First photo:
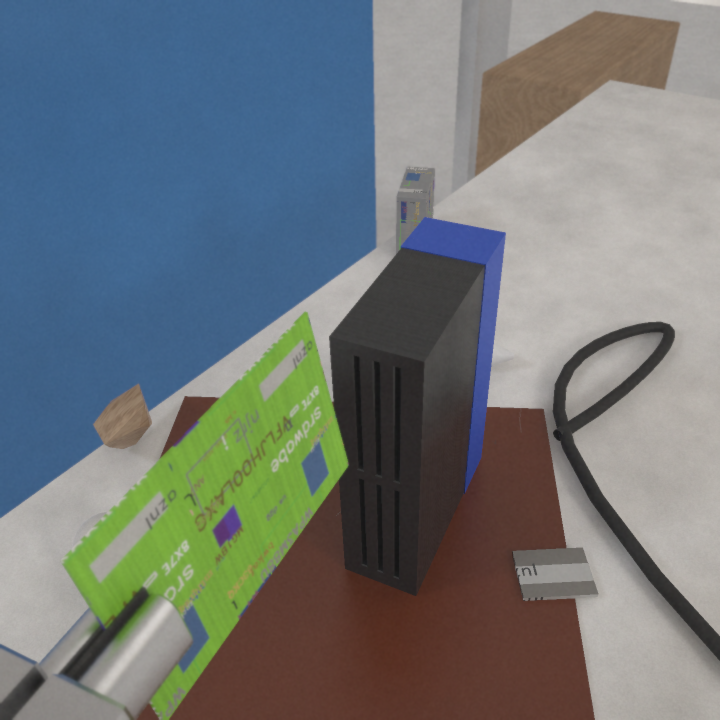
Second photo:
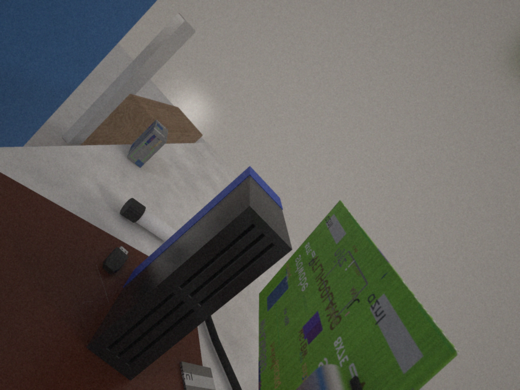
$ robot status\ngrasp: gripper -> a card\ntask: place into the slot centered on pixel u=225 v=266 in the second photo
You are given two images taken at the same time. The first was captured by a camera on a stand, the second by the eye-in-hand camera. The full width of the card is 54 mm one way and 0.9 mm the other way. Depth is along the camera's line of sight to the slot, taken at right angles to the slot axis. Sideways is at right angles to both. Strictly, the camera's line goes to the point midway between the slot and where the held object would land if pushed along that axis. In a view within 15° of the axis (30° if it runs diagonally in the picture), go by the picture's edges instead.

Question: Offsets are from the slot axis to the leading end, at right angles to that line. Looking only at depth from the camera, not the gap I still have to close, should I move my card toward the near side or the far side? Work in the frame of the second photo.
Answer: Toward the far side.

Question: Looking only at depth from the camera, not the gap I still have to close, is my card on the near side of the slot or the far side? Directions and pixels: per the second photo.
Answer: It's on the near side.

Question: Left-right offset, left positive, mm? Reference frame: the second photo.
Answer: -35 mm

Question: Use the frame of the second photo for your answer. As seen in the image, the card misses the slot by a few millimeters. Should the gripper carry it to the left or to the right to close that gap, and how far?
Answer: To the left, 35 mm

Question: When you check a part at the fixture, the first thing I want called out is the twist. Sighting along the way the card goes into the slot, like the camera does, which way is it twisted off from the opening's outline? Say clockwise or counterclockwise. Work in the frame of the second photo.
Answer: counterclockwise

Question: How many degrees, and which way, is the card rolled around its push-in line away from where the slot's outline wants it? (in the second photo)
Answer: 11° counterclockwise.

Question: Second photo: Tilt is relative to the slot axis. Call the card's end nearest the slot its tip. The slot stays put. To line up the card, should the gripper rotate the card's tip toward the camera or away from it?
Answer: Rotate the tip 2° toward the camera.

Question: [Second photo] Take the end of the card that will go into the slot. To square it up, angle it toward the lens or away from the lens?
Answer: Toward the lens
